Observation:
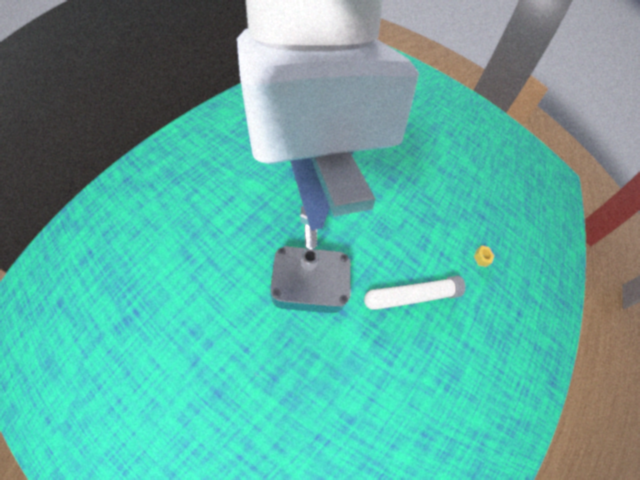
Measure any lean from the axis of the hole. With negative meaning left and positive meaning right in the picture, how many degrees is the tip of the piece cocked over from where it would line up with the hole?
7°
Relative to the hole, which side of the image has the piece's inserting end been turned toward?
Right
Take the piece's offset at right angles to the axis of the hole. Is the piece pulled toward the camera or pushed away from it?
pushed
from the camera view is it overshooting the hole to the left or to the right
to the left
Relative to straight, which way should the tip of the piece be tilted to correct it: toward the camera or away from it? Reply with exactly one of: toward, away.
away
